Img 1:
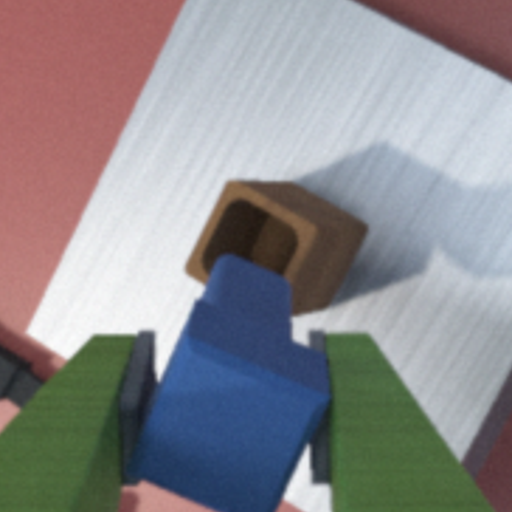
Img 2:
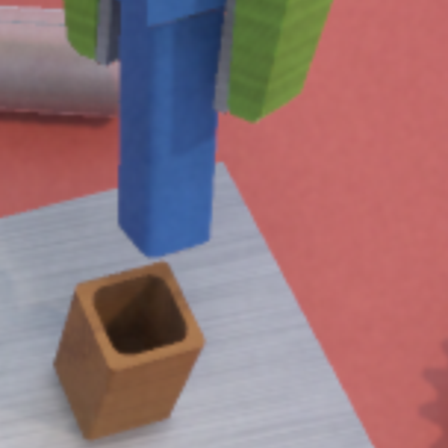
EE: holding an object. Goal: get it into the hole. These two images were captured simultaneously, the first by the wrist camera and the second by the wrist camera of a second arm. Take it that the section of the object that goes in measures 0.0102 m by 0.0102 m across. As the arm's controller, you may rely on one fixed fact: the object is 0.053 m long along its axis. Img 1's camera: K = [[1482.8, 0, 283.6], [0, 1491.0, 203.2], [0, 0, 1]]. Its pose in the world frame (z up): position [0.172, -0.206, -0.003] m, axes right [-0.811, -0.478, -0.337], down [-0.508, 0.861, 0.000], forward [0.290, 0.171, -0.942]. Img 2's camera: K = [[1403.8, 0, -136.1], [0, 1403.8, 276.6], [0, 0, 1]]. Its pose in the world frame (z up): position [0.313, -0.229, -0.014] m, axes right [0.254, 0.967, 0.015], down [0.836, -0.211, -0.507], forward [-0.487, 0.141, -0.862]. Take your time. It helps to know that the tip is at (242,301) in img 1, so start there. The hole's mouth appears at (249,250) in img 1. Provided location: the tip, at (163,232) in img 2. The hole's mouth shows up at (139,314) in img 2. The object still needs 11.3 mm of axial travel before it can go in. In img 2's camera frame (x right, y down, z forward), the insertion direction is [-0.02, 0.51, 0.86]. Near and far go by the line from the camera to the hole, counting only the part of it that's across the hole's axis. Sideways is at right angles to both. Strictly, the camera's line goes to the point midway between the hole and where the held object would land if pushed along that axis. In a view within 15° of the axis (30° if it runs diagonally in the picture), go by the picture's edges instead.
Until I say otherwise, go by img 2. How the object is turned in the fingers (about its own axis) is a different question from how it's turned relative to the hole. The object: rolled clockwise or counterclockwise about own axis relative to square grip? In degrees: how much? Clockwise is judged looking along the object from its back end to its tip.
clockwise, 24°
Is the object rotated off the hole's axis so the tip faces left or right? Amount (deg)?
right, 14°
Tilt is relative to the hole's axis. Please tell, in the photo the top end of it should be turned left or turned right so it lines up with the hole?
right
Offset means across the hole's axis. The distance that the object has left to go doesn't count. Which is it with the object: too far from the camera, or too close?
Too far from the camera, 6.9 mm.
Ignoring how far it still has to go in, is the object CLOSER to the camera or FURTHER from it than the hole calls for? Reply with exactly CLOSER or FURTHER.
FURTHER
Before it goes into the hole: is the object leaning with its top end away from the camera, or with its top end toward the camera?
away
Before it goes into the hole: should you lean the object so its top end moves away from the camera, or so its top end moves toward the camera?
toward
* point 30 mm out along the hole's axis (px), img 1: (156,258)
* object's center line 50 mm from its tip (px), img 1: (227,428)
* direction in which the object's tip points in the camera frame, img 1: [0.00, -0.17, 0.99]
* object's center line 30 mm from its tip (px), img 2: (170,40)
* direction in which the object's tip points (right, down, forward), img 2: [0.10, 0.78, 0.62]
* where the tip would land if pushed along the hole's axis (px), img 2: (147,274)
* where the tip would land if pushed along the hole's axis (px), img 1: (273,296)
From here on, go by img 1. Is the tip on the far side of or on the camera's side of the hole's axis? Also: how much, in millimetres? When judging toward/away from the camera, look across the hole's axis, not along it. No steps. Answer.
camera's side, 2.5 mm
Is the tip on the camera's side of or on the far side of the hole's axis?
camera's side
